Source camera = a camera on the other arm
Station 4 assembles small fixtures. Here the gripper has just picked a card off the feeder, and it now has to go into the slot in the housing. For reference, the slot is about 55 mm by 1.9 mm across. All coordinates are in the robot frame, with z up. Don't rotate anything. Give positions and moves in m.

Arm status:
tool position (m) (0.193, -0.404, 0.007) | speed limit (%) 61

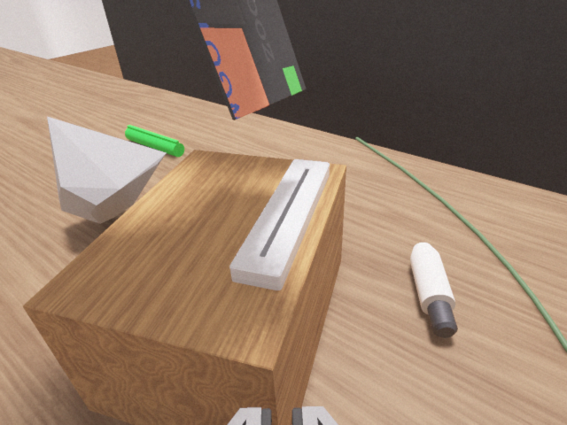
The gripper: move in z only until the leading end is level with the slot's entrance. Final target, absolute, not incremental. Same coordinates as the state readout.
(0.193, -0.404, -0.030)
